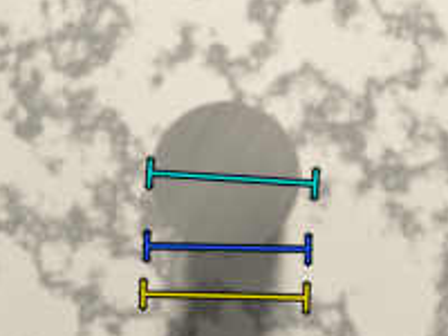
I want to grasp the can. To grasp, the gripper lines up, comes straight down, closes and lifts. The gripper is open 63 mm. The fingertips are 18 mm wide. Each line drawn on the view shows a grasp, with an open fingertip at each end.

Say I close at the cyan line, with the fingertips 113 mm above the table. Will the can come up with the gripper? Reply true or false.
true
